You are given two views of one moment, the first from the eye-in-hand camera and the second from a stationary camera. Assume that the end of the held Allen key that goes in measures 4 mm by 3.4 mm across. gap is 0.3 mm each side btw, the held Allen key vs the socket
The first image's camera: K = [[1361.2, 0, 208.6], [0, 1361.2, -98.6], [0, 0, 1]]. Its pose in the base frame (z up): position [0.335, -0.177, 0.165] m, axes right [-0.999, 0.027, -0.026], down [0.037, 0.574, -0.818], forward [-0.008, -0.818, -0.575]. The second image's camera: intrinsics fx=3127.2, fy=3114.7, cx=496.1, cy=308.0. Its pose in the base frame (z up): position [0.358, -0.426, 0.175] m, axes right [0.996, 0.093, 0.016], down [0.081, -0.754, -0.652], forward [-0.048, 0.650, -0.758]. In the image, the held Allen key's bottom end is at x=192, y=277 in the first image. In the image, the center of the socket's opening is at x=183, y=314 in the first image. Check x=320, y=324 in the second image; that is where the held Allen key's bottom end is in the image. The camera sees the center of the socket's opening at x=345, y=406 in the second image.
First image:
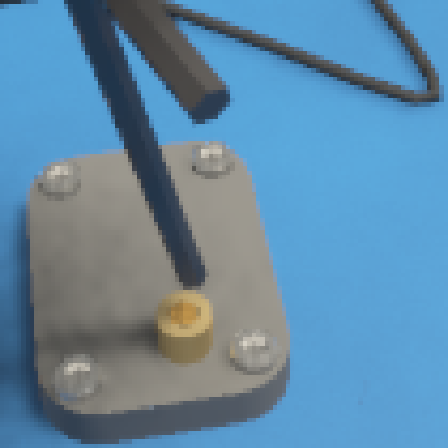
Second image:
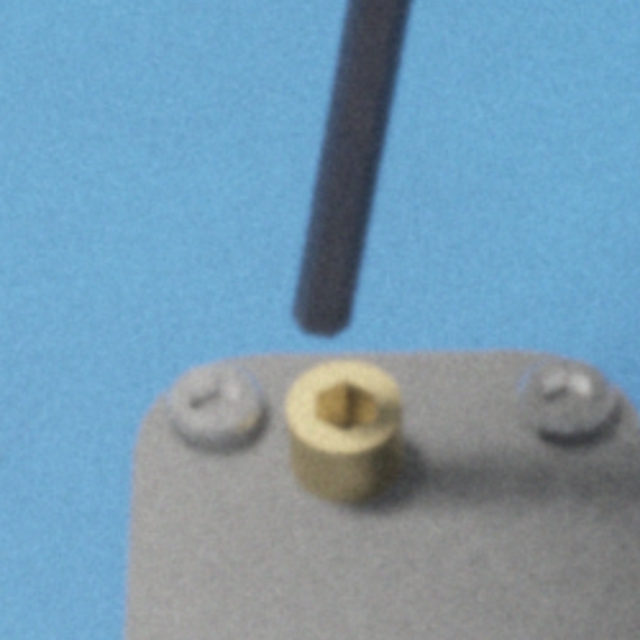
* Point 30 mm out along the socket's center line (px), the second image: x=334, y=89

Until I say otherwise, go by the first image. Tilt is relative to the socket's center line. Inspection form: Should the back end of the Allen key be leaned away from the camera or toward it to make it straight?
The back end should be leaned 14° away from the camera.
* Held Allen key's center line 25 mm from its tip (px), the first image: x=157, y=186
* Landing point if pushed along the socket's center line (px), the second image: x=323, y=400
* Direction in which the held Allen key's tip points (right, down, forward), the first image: [0.16, 0.64, 0.75]

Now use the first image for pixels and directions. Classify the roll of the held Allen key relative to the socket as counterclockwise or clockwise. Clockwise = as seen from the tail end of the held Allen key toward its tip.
Counterclockwise

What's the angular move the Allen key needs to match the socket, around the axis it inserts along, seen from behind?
23 degrees clockwise

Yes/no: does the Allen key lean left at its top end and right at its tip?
yes
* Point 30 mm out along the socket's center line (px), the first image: x=175, y=157

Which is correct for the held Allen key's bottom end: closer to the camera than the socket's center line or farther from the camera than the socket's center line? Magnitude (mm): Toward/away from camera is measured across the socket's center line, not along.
0.4 mm closer
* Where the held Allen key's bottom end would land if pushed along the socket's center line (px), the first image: x=194, y=315
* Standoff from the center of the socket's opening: 7.9 mm
